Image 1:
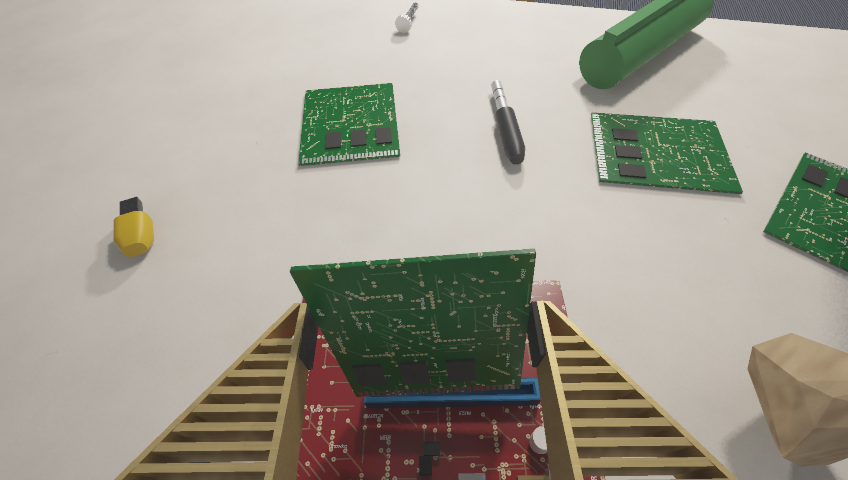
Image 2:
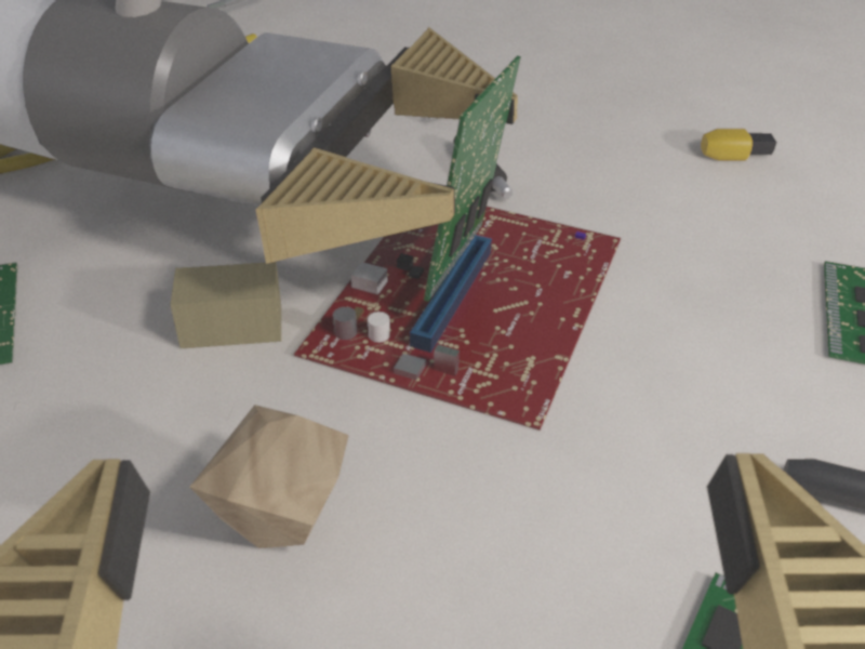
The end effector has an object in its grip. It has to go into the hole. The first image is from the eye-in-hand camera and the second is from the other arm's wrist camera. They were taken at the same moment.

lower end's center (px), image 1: (436, 390)
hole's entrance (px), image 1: (452, 390)
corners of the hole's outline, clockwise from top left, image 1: (371, 386), (533, 383), (534, 393), (370, 396)
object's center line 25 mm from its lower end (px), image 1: (429, 354)
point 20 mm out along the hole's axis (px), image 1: (453, 369)
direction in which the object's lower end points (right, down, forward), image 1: [0.11, 0.68, 0.72]
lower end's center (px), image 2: (454, 260)
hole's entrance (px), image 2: (453, 281)
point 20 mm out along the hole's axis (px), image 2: (455, 235)
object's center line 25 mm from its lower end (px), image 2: (467, 200)
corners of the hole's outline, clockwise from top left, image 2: (476, 237), (484, 239), (427, 331), (418, 329)
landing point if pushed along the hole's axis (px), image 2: (454, 272)
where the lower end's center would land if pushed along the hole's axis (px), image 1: (437, 395)
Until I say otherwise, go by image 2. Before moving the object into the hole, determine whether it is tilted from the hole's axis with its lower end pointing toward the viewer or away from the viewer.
toward
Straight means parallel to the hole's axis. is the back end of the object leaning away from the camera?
yes
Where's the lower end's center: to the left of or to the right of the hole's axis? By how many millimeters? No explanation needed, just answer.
0.1 mm right
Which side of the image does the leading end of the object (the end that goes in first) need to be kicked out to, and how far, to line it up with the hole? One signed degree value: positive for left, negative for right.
-8°
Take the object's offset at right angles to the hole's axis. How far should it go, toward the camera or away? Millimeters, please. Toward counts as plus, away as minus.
+5.6 mm
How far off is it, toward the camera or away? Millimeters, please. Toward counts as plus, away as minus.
-5.6 mm
